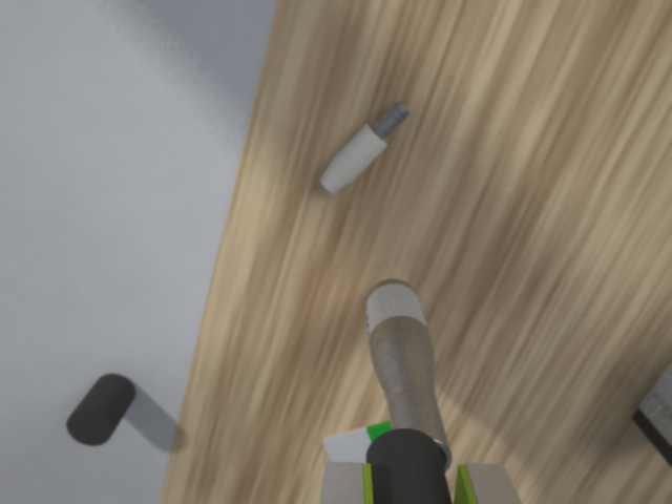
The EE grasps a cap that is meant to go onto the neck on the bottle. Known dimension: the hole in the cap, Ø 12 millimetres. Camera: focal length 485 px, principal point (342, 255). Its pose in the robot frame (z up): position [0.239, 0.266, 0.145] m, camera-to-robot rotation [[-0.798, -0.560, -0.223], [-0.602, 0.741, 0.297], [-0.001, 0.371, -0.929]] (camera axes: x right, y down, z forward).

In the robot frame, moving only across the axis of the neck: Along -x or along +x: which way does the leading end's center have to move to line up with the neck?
-x

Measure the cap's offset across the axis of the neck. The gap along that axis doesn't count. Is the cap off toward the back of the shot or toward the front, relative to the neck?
Toward the front

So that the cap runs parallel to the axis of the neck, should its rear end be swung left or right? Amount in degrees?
0°

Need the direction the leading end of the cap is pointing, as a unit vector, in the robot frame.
[0.00, 0.00, -1.00]

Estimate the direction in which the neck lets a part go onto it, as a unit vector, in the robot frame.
[0.00, 0.00, -1.00]

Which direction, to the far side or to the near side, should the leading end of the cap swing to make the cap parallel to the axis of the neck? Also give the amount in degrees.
0°

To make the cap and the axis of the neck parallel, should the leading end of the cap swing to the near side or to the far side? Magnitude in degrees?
0°

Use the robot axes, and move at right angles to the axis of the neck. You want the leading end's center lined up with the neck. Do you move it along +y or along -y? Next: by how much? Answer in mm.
1 mm -y
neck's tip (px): (423, 461)
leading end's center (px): (402, 456)
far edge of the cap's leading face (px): (407, 483)
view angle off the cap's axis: 45°
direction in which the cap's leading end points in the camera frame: [0.00, -0.37, 0.93]
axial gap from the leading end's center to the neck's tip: 2 mm
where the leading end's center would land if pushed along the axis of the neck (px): (401, 450)
